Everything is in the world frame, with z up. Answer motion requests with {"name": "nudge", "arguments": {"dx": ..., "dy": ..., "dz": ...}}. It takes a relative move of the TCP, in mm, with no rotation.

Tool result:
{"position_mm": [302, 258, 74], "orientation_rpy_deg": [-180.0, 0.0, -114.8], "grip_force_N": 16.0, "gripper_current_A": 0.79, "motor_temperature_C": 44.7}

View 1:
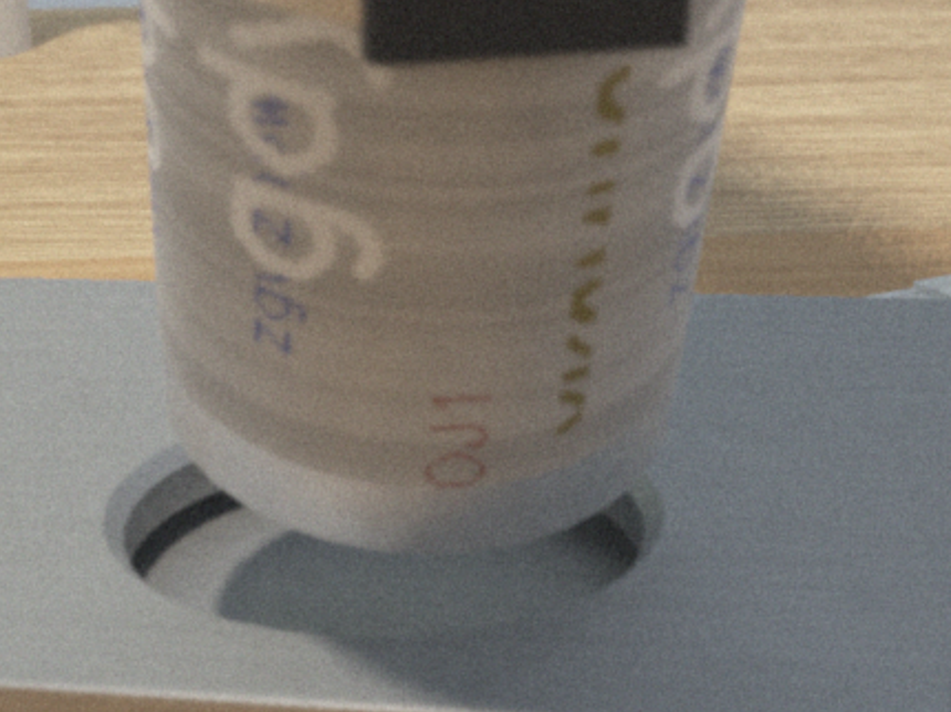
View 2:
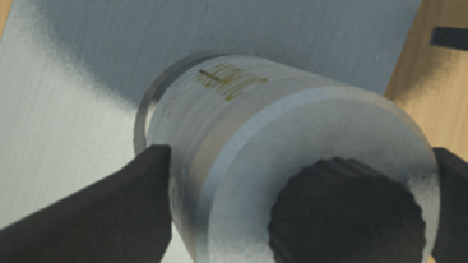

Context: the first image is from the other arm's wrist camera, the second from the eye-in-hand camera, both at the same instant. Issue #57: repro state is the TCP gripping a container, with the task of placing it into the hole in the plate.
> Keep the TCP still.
{"name": "nudge", "arguments": {"dx": 0, "dy": 0, "dz": 0}}
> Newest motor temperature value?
44.7 C
